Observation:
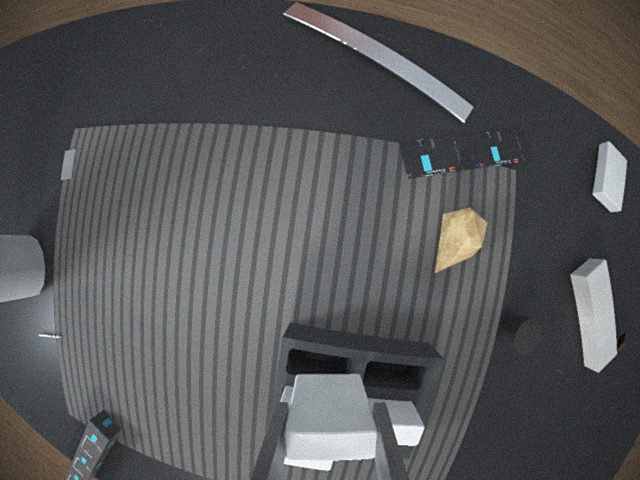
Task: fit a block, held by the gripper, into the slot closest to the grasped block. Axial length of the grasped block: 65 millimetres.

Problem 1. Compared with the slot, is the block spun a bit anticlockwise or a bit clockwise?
anticlockwise
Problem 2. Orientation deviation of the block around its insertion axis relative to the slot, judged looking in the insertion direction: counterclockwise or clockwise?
counterclockwise
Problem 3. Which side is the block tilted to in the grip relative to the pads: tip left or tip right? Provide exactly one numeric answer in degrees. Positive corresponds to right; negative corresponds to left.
-2
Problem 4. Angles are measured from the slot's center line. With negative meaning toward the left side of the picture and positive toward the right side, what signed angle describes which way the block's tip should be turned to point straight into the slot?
+2°
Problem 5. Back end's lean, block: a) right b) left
a
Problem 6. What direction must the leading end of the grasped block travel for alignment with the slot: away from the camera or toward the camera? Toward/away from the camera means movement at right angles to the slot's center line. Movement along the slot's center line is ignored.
toward
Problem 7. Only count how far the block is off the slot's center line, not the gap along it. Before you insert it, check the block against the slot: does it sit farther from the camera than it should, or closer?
Farther
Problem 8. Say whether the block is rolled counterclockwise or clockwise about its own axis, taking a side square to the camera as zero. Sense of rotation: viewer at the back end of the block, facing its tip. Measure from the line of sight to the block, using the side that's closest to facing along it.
clockwise
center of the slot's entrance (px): [318, 366]
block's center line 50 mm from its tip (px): [330, 429]
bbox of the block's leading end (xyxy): [297, 374, 359, 396]
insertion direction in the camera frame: [0.04, 0.00, 1.00]
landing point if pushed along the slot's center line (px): [328, 377]
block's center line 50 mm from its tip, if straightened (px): [326, 432]
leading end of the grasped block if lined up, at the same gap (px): [317, 374]
